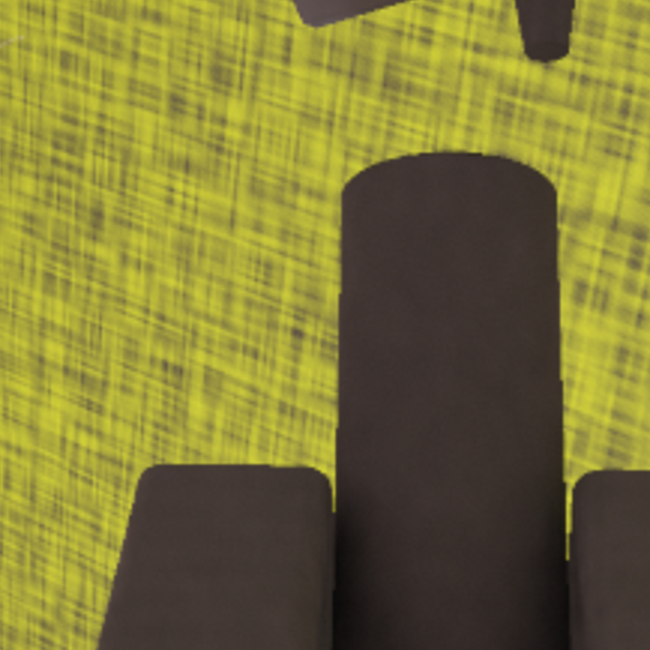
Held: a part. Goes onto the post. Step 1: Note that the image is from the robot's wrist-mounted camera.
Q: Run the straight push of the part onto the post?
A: Not yet. Swing the part's rear end 2° nearer to the camera, pivoting on its leading end. Shift the part 6 mm to the right and 2 mm nearer to the camera. Then guide it straight on.
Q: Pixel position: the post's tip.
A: (546, 51)
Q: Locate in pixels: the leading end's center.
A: (448, 192)
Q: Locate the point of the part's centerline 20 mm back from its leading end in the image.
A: (450, 552)
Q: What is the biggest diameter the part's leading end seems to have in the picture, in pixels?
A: 214 px
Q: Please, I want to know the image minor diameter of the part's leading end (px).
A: 81 px
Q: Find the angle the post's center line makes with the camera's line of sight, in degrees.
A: 61°
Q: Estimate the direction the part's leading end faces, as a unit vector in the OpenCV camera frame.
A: [0.01, -0.93, 0.38]
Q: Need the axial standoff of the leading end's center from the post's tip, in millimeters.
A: 7 mm
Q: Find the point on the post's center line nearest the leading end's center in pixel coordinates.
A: (551, 172)
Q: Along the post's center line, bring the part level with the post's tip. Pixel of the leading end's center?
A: (447, 74)
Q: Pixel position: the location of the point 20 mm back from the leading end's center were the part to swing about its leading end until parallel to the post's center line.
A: (452, 548)
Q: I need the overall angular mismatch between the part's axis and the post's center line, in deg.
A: 2°
